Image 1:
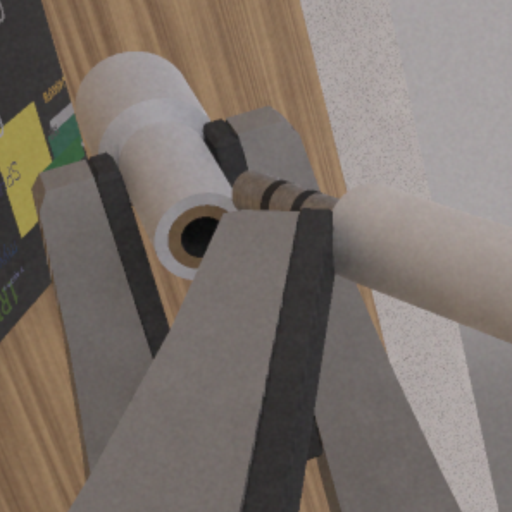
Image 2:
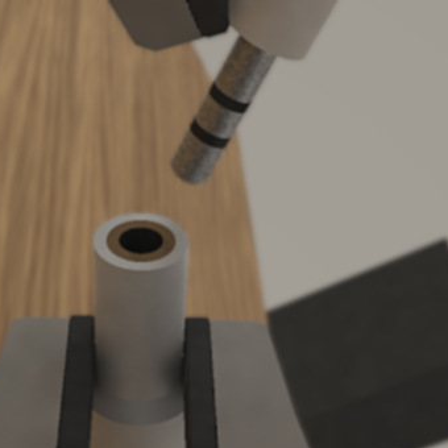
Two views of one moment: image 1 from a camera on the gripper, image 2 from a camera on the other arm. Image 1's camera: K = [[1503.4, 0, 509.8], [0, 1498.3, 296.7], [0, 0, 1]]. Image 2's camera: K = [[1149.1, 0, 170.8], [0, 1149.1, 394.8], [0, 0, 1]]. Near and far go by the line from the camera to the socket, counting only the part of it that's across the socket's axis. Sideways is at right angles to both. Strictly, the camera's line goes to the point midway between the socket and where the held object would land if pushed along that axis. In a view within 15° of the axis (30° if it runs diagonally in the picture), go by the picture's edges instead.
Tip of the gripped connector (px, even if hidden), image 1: [245, 190]
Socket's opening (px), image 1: [203, 237]
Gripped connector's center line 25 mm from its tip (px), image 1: [469, 270]
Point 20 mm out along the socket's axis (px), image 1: [270, 362]
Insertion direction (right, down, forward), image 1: [-0.40, -0.48, 0.78]
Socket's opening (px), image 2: [141, 240]
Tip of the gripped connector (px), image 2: [186, 175]
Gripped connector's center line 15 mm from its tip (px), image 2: [271, 21]
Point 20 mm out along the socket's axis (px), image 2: [144, 16]
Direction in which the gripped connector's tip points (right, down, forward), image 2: [-0.43, 0.69, 0.58]
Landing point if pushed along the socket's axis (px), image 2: [184, 208]
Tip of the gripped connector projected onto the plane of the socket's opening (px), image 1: [234, 172]

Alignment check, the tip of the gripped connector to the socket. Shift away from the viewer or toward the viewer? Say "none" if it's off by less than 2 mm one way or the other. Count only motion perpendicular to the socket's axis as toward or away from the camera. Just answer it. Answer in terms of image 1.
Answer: Away

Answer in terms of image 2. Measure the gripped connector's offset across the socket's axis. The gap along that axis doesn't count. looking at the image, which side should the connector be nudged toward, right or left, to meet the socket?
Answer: left

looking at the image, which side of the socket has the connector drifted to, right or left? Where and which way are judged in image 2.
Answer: right

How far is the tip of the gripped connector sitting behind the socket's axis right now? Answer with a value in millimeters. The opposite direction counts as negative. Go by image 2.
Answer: 4.9
